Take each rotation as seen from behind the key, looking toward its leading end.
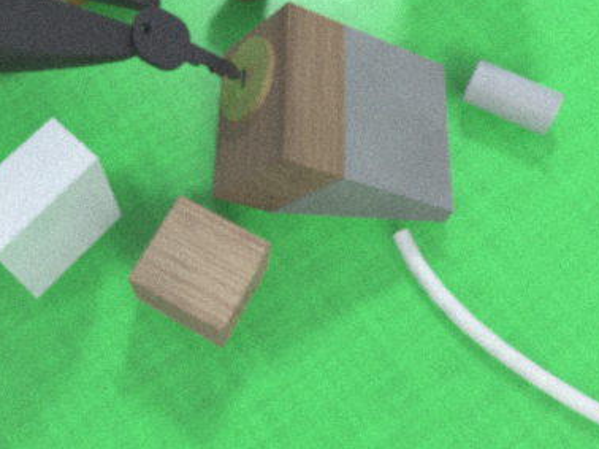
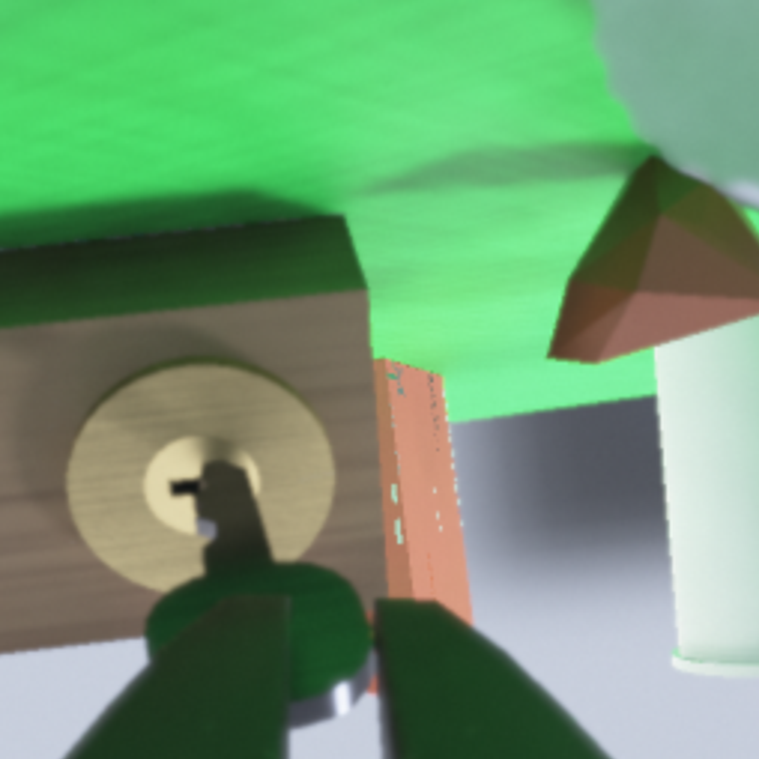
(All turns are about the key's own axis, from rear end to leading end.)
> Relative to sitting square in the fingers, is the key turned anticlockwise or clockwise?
Anticlockwise
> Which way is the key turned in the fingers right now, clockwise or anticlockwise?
Anticlockwise
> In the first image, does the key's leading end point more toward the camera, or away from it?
Away
